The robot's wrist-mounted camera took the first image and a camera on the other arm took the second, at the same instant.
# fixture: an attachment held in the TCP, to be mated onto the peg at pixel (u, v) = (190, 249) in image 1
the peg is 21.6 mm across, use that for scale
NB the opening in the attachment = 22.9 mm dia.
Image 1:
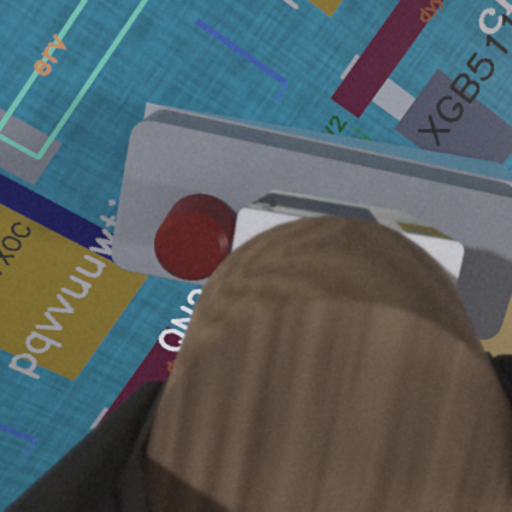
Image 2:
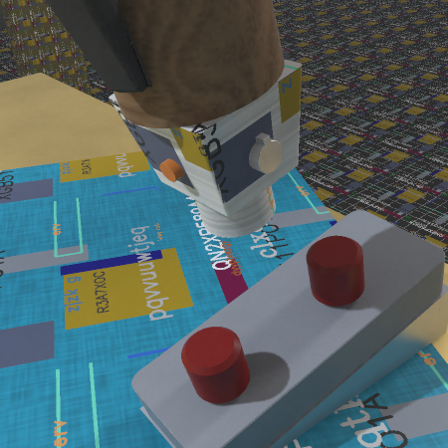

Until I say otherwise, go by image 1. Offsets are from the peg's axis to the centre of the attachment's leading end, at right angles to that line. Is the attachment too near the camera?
Yes
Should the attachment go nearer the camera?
No
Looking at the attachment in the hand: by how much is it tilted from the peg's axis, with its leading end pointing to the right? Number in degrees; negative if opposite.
+1
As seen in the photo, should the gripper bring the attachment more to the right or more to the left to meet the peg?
It should bring it more to the left.
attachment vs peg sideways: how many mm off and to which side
35.2 mm, right
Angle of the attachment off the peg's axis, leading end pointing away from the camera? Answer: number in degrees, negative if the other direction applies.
+2
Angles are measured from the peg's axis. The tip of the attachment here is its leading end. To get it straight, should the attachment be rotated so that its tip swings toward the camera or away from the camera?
Toward the camera
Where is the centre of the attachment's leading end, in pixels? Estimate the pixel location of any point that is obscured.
(324, 253)
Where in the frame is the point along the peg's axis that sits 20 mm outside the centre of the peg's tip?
(176, 277)
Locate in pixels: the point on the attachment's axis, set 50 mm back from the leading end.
(329, 352)
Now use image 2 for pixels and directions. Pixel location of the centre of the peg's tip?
(209, 346)
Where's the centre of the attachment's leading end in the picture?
(239, 213)
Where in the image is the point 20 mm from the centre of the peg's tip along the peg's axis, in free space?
(194, 309)
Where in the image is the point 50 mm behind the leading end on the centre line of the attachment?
(199, 79)
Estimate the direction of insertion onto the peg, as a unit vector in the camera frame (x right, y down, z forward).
[0.21, 0.67, 0.71]
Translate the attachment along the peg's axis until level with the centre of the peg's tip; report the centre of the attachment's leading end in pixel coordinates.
(253, 268)
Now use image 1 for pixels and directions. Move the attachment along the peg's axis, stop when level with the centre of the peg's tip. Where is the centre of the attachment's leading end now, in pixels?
(322, 217)
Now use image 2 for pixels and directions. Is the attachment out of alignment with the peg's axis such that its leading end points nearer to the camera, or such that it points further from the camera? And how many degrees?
Nearer, 1°
